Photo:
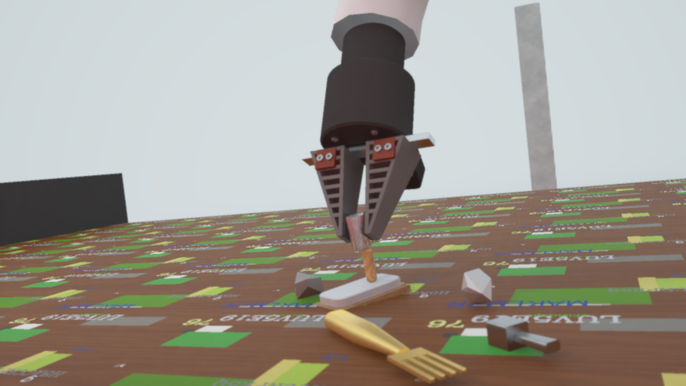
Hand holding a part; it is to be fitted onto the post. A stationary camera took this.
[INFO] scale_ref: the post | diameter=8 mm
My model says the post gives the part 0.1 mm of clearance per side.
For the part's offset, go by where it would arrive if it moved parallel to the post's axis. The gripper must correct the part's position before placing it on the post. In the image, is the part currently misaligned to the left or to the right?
To the left
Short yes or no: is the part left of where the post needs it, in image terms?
Yes
